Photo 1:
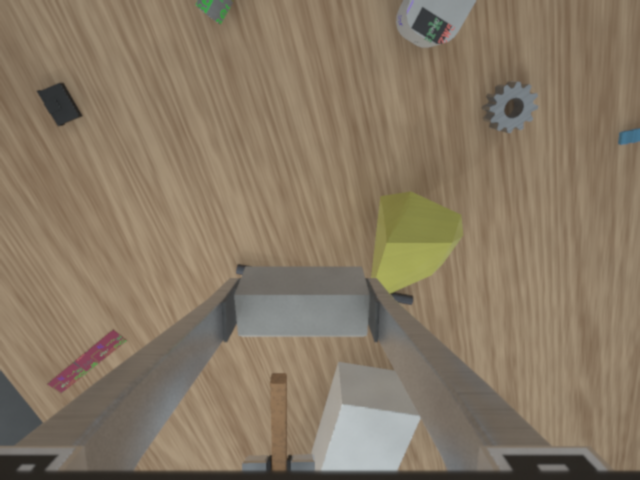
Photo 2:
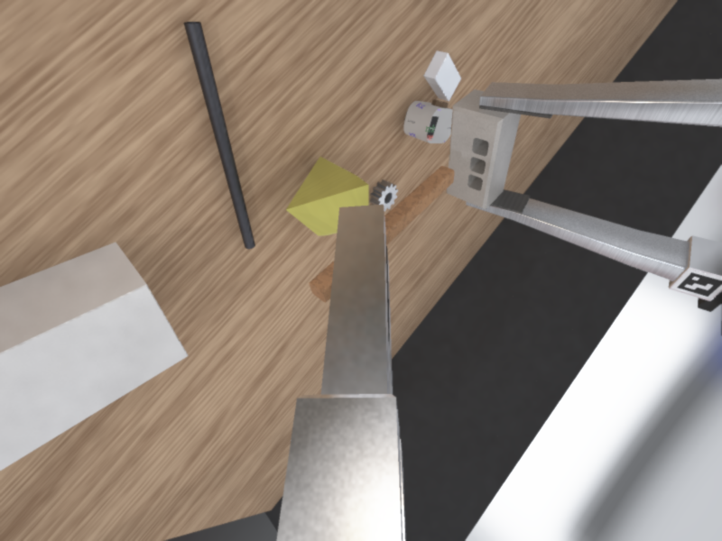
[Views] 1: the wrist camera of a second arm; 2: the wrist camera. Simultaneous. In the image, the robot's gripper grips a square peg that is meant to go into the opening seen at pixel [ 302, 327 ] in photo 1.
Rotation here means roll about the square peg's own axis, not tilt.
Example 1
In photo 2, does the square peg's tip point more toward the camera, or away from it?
Away
